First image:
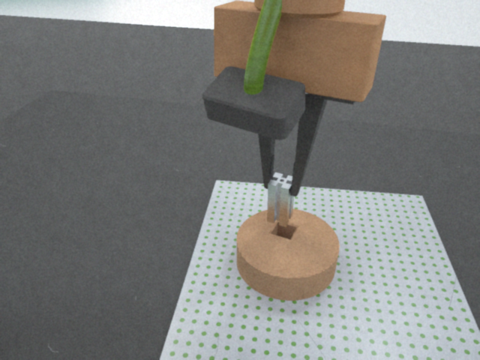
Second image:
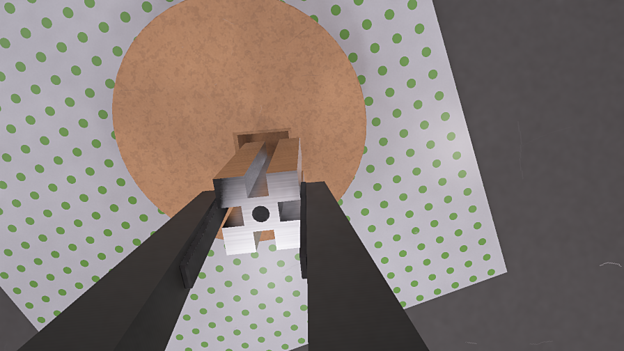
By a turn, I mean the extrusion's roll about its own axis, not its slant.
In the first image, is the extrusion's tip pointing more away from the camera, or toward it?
Away

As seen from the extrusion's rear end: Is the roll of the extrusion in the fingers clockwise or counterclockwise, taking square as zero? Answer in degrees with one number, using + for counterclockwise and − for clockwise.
+1

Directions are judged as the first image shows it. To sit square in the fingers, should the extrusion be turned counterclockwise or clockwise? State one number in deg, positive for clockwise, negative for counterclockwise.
+1

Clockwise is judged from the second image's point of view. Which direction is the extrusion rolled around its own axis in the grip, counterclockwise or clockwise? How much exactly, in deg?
1 degree counterclockwise
